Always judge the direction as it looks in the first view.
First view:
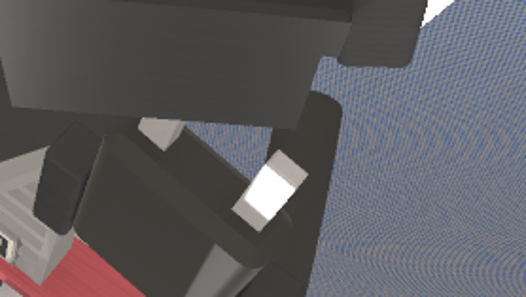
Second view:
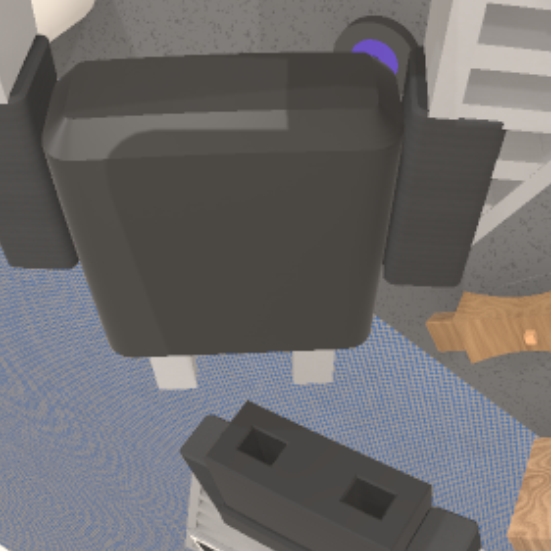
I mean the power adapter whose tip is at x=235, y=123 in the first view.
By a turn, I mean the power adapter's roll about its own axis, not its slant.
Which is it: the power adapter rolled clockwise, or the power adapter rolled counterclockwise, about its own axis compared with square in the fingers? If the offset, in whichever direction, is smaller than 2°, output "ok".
clockwise
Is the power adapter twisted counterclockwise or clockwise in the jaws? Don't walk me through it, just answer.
clockwise
